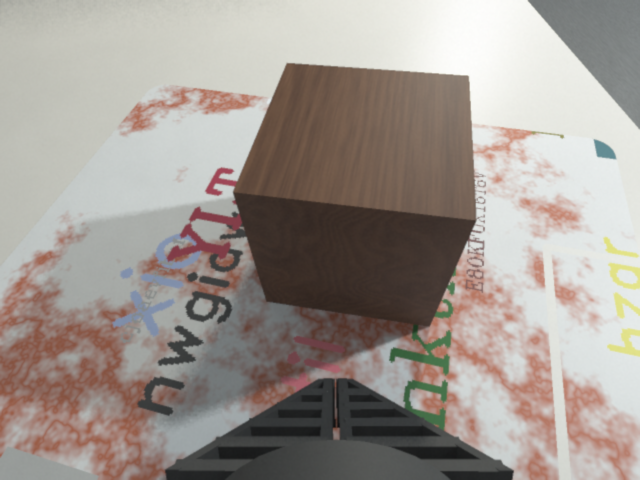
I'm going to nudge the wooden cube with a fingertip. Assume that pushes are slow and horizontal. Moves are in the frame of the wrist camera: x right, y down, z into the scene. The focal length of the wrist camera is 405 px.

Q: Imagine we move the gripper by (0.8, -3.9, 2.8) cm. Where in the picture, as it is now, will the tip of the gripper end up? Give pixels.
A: (352, 259)

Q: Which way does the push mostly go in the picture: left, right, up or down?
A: up

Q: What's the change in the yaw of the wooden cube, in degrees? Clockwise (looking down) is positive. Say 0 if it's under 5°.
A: 0

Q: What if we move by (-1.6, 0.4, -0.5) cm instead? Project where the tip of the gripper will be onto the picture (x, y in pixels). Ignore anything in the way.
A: (284, 400)

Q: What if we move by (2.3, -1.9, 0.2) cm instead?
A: (406, 322)

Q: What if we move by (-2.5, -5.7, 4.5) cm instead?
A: (273, 214)
